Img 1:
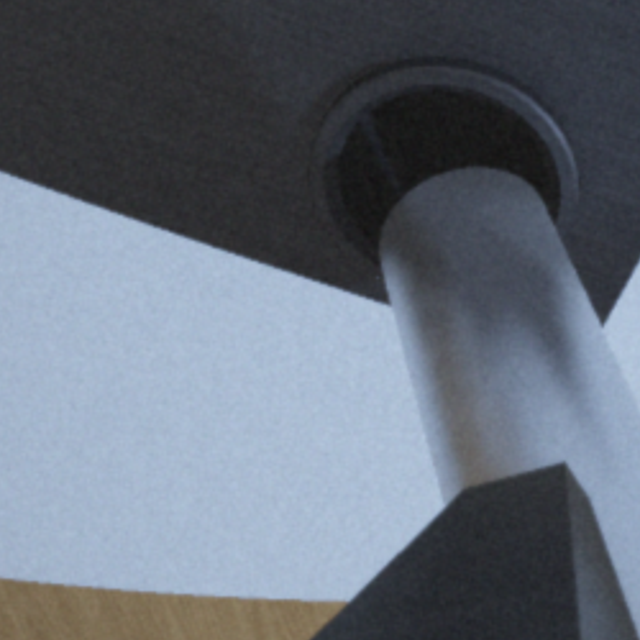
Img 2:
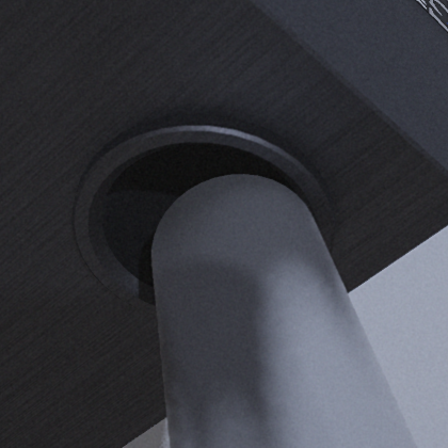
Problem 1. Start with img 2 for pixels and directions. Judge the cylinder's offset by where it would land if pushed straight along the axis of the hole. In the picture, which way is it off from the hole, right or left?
right
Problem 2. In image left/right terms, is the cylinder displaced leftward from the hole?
No
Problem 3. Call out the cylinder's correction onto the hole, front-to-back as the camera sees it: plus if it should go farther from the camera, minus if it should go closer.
+1 mm
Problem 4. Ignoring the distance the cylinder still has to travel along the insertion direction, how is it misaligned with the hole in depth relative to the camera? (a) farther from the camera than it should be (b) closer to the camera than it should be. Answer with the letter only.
b
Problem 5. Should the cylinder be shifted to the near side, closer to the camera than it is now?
No
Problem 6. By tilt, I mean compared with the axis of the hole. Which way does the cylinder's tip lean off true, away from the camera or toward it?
Away
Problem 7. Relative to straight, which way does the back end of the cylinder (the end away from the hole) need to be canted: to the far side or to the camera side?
Far side
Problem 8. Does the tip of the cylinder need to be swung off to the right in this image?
Yes.
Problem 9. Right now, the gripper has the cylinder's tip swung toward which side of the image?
Left
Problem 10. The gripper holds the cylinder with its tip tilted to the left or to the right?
The tip is tilted to the left.
